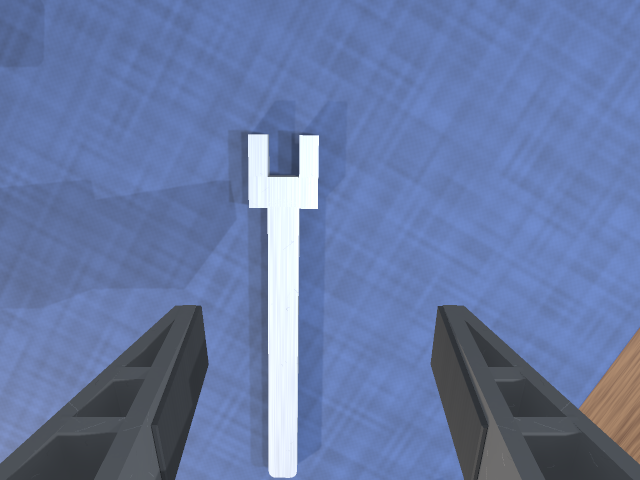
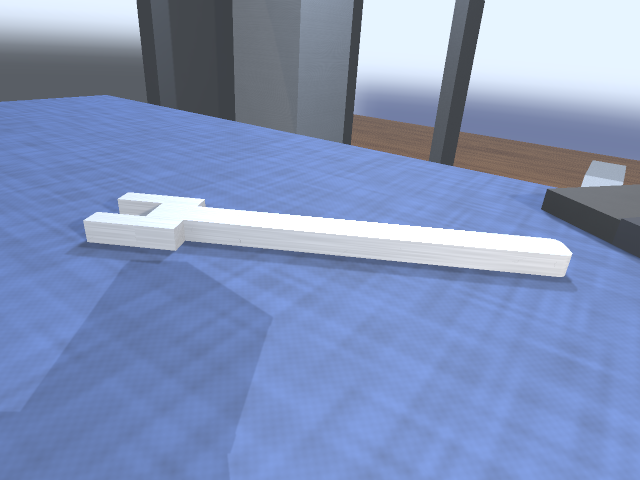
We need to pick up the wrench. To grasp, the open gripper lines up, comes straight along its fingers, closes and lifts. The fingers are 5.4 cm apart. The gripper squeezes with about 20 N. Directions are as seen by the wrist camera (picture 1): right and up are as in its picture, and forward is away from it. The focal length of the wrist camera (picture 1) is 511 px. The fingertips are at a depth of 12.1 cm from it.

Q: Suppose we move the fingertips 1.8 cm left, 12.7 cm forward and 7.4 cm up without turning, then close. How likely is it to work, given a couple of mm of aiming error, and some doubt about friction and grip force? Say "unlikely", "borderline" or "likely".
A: borderline
